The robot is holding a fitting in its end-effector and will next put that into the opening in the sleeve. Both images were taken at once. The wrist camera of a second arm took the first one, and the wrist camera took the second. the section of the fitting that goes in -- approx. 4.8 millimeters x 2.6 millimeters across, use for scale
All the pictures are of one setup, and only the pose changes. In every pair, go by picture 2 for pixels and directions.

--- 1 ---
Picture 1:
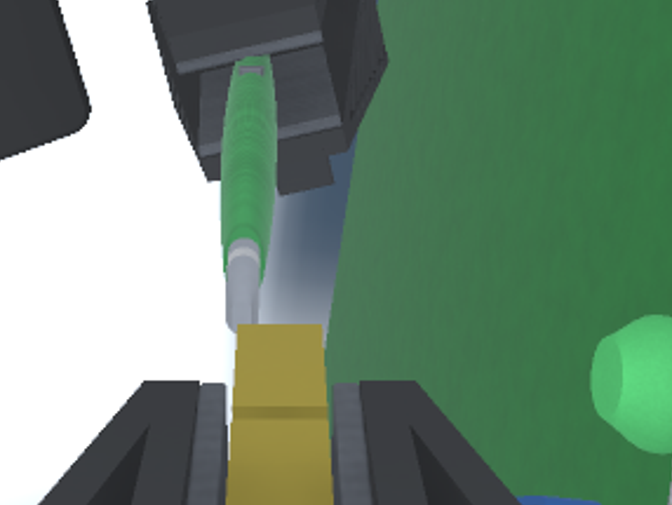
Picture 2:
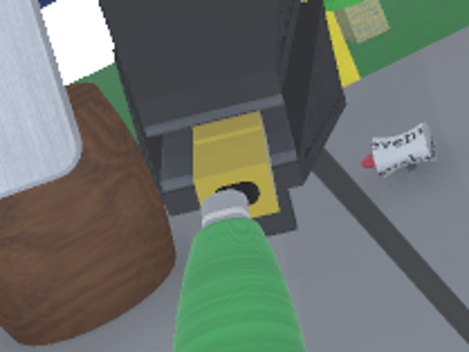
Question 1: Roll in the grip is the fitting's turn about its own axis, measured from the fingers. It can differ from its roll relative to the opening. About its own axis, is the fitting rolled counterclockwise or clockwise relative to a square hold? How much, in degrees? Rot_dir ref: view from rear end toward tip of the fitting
counterclockwise, 13°
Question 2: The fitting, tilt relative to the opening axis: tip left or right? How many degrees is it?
0°
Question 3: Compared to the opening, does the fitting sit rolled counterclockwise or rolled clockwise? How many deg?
0°
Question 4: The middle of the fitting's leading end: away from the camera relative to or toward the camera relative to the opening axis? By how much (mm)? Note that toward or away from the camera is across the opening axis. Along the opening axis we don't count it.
toward, 3 mm

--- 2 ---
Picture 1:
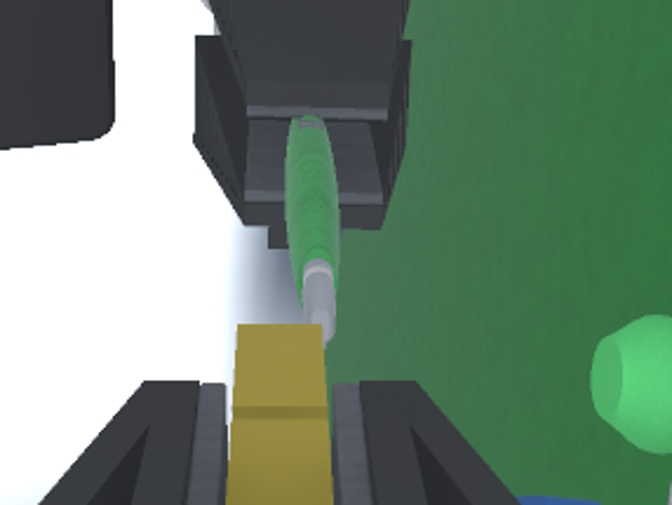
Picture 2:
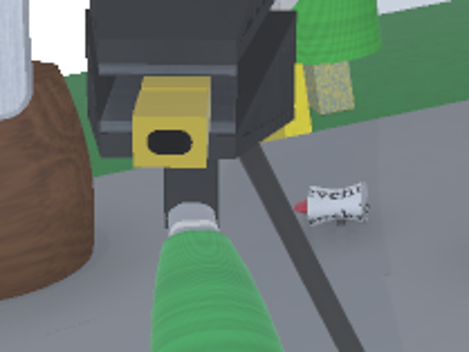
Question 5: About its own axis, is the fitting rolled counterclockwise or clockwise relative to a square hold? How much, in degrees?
0°
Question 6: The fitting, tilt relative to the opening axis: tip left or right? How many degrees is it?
left, 7°
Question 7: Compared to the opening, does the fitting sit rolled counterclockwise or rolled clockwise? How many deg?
counterclockwise, 2°
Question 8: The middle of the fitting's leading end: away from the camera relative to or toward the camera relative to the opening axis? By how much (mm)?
away, 3 mm

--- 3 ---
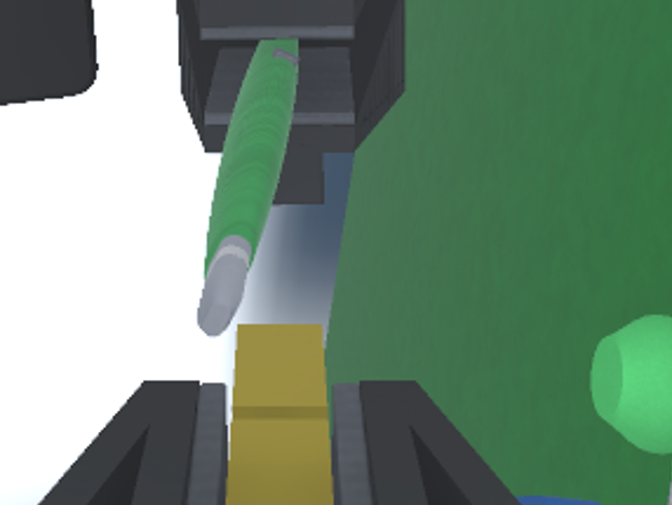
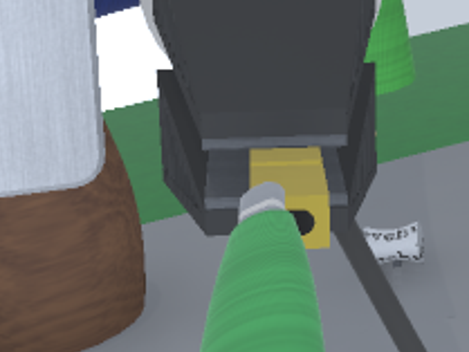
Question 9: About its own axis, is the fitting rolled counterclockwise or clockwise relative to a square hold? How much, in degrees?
counterclockwise, 26°
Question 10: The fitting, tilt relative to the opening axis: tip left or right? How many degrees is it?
right, 2°
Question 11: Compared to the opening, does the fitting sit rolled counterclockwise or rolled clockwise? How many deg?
counterclockwise, 25°
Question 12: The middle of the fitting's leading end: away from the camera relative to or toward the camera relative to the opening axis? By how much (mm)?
toward, 5 mm

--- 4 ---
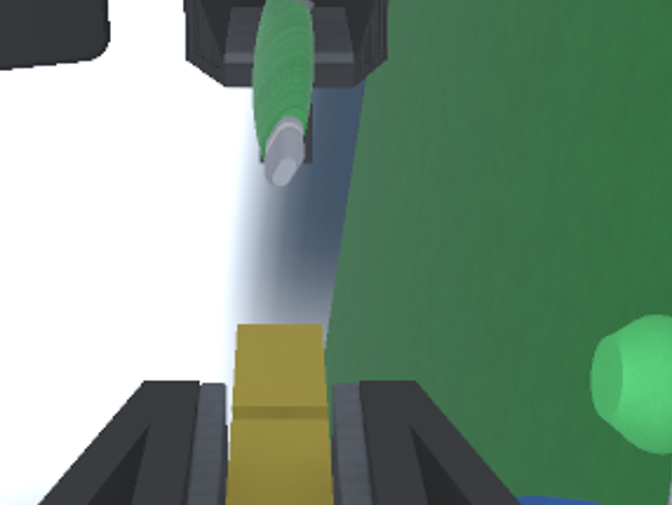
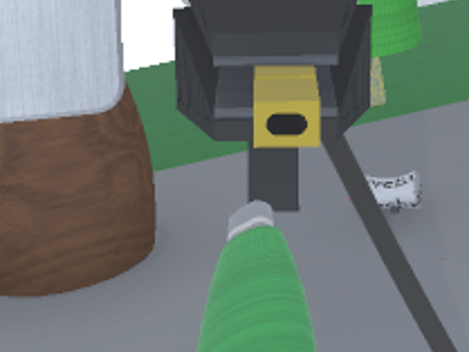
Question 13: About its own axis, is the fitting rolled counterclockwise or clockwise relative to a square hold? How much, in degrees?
counterclockwise, 29°
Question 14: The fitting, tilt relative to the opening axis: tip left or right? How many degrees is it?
left, 1°
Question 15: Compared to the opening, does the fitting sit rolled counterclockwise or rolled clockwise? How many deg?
counterclockwise, 29°
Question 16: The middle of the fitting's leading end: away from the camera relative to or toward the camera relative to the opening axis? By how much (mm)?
0 mm
